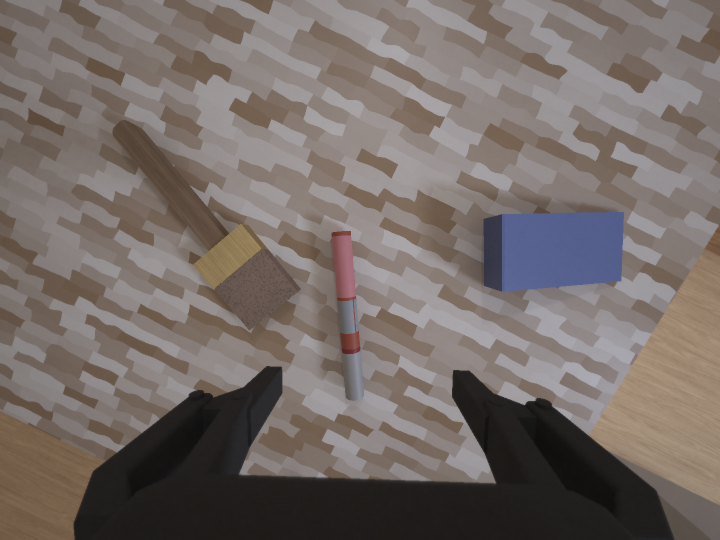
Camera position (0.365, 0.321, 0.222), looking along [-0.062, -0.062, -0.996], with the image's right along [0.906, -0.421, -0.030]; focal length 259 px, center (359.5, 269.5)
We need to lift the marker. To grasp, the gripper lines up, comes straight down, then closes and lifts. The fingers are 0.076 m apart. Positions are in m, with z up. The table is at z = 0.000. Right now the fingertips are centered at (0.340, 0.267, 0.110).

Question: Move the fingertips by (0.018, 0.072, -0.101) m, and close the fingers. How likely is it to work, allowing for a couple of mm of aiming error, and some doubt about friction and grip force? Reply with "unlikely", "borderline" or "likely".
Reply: borderline

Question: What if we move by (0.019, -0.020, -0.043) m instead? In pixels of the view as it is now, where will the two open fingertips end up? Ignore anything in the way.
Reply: (347, 361) and (472, 363)

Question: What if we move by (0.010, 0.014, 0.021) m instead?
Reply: (270, 363) and (481, 367)
